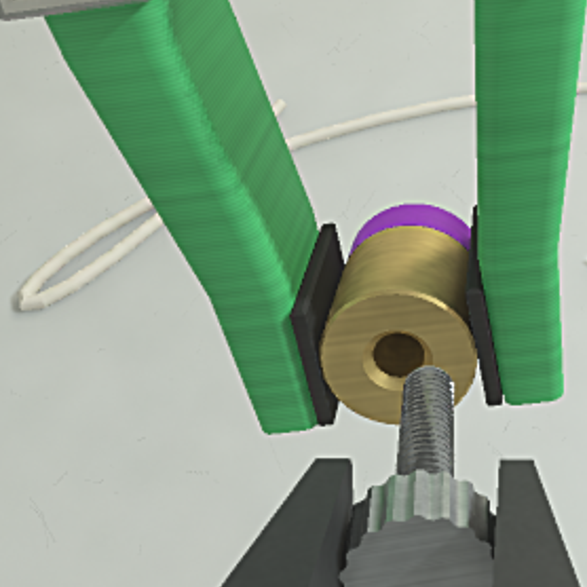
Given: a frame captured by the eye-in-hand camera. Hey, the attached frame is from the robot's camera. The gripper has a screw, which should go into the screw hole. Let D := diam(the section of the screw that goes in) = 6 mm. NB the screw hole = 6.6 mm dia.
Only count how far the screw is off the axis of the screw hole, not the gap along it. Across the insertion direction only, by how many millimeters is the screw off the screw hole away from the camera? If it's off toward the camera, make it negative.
-5 mm
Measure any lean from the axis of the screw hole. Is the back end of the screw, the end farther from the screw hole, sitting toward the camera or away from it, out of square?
Toward the camera
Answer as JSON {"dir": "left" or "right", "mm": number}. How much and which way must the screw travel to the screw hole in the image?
{"dir": "left", "mm": 4}
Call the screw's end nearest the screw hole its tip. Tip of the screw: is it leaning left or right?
Left.
